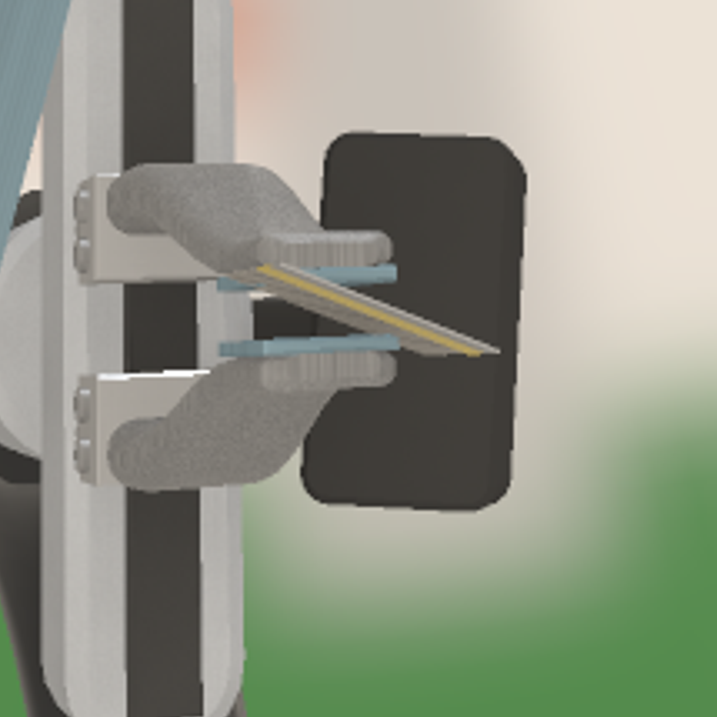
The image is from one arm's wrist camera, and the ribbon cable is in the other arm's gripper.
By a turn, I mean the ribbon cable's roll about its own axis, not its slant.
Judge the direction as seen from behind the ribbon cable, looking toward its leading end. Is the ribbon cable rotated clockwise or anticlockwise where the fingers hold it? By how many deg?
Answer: Anticlockwise, 23°
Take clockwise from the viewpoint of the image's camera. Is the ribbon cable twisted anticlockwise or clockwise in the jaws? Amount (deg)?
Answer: Clockwise, 23°
